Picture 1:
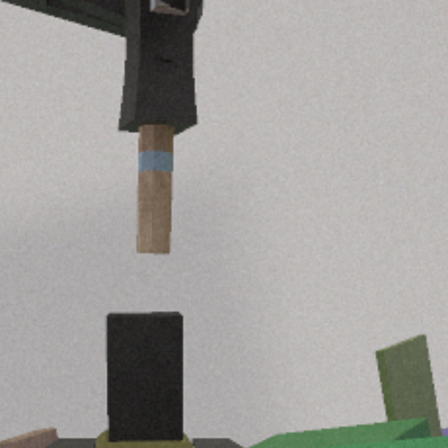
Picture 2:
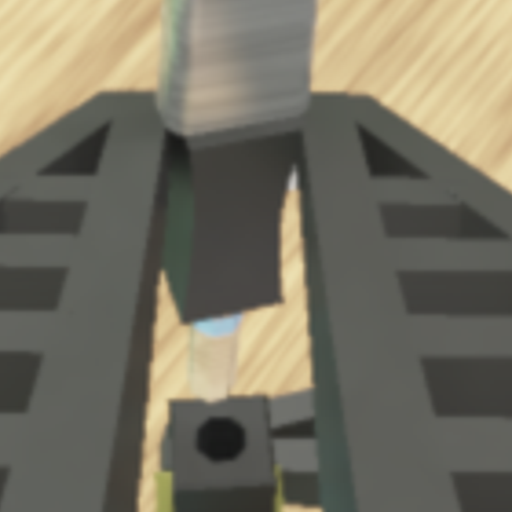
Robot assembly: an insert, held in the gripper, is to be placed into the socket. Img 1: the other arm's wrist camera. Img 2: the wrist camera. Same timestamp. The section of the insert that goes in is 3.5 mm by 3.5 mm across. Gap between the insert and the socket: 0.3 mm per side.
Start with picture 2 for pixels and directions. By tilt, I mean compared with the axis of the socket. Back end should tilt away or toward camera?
toward
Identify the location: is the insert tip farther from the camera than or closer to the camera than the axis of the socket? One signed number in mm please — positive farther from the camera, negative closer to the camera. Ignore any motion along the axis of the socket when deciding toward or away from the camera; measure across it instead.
1.2
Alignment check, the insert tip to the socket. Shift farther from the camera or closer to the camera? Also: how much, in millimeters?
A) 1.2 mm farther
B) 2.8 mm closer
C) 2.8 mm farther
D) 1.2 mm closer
D
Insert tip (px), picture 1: (153, 253)
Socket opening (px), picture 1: (142, 312)
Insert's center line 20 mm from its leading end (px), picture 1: (158, 51)
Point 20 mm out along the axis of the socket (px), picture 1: (141, 118)
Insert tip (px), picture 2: (210, 381)
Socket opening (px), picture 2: (221, 438)
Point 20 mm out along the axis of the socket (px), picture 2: (221, 288)
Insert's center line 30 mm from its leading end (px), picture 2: (233, 99)
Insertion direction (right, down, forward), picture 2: [-0.01, 0.66, 0.75]
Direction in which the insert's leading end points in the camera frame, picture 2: [-0.06, 0.69, 0.72]
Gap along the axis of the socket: 6.3 mm
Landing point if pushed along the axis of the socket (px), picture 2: (211, 425)
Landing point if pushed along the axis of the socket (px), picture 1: (153, 312)
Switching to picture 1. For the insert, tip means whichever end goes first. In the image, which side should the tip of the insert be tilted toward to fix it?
Right
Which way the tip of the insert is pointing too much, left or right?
It points too much to the left.
